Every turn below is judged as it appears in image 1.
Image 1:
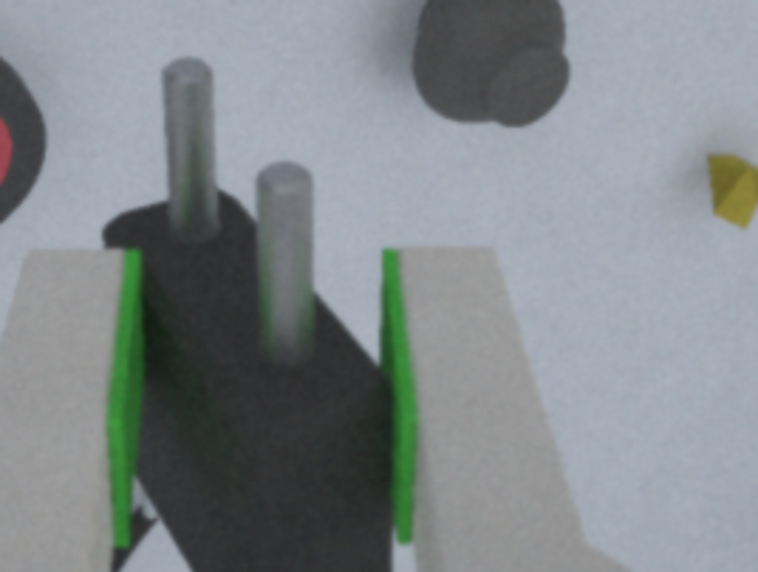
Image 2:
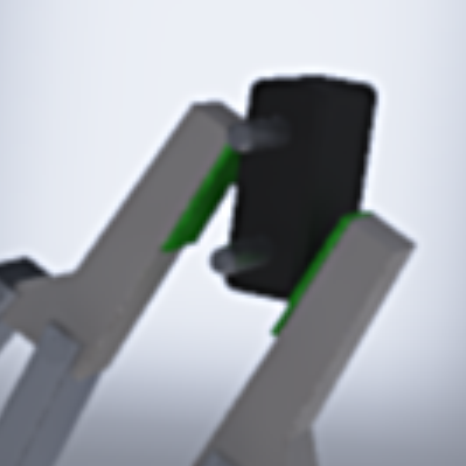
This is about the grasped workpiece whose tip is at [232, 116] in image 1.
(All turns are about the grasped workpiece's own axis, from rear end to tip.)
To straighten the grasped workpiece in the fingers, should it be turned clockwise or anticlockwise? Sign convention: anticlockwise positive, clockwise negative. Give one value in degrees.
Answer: -25
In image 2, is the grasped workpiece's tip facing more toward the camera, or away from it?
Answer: toward
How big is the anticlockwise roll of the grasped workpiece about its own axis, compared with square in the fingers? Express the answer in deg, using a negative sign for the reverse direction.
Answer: 25
